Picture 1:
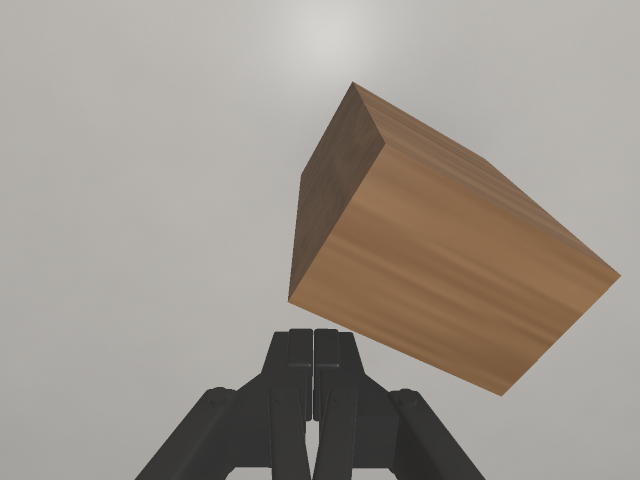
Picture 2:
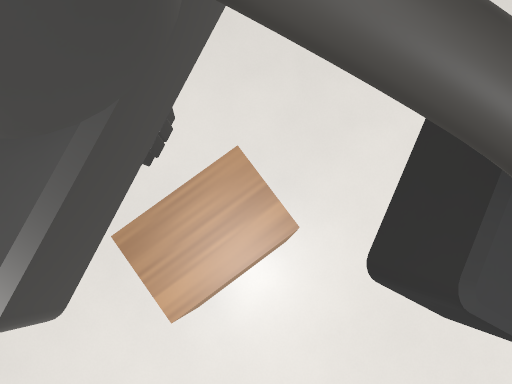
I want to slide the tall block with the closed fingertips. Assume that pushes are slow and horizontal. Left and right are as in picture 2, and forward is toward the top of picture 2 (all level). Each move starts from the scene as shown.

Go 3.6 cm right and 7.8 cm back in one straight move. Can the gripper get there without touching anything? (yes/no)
no

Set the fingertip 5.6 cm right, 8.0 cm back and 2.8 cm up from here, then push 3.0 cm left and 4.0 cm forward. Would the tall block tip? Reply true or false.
true

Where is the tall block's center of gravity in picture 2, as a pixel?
[214, 239]

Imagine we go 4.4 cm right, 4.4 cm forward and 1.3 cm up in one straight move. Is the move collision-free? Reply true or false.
true

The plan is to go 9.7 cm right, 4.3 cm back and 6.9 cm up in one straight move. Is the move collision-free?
No
